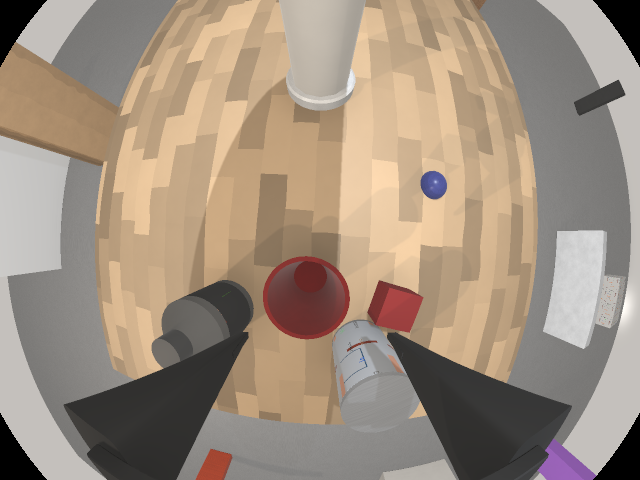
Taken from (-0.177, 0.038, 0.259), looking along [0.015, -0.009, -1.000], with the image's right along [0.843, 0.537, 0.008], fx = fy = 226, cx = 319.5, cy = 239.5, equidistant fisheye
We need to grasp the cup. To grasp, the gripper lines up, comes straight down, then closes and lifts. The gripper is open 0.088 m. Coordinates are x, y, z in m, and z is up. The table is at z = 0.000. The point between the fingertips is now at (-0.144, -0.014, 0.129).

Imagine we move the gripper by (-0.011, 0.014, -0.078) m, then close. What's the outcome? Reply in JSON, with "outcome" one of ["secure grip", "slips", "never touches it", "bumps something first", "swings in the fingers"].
{"outcome": "secure grip"}

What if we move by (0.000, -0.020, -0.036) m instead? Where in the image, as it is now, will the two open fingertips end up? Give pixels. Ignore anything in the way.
(250, 334) and (359, 336)

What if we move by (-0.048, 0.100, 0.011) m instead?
(263, 150) and (416, 155)
